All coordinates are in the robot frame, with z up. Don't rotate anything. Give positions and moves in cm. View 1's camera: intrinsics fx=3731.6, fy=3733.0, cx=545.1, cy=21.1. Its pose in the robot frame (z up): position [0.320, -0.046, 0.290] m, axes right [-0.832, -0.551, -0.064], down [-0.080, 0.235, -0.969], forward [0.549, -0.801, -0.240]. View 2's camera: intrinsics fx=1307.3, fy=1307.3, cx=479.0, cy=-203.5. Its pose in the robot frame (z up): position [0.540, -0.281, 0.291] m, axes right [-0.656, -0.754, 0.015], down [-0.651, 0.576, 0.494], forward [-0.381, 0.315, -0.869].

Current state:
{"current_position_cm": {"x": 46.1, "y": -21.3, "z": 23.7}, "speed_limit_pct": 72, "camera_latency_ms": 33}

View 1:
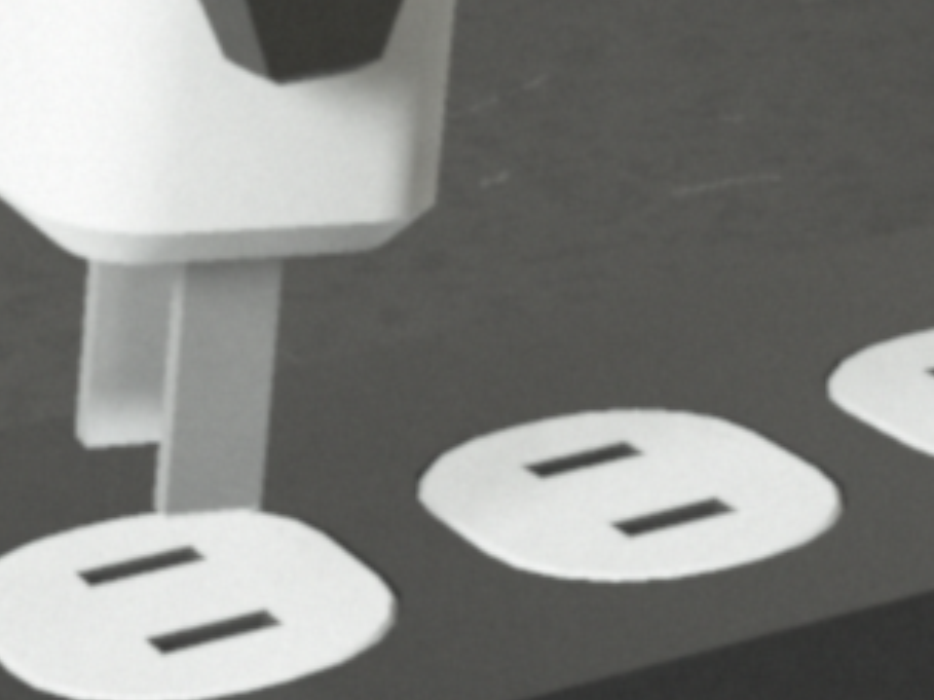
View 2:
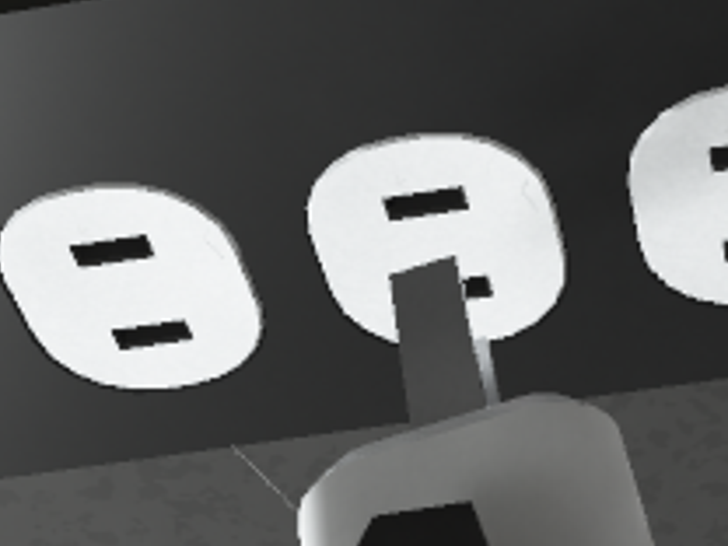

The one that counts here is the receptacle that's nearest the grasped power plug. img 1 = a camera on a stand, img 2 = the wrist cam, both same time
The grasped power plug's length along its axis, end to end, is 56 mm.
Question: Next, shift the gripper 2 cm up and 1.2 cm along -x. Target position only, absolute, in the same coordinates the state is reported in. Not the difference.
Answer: {"x": 44.9, "y": -21.3, "z": 25.7}
